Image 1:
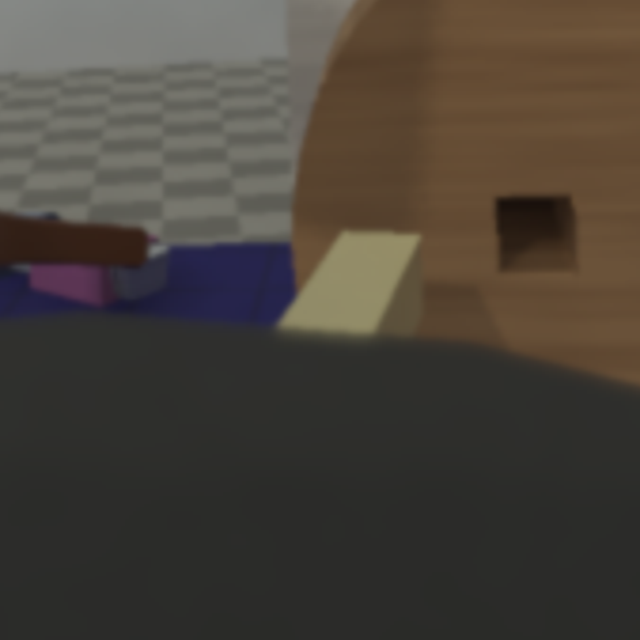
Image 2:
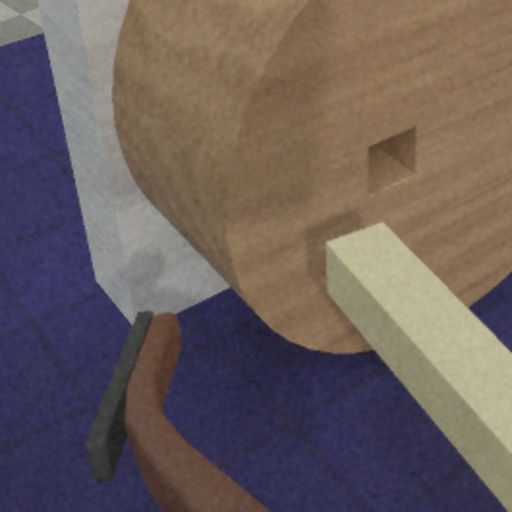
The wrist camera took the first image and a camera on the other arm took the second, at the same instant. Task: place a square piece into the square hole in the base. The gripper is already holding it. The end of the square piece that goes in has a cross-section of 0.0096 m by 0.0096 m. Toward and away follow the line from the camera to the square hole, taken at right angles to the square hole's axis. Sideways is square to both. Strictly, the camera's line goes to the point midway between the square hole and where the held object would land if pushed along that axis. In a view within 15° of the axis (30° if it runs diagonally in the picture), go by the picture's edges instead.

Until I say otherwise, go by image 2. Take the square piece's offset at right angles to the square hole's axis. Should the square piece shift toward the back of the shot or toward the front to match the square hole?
Toward the back

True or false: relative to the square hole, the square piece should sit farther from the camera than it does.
True

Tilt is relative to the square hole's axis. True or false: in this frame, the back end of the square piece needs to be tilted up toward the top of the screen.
True

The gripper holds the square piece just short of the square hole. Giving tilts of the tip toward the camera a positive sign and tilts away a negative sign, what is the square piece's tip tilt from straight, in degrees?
-6°

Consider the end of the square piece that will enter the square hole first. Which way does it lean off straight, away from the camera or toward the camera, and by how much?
Away from the camera, 6°

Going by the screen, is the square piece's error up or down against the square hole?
The error is down on the screen.
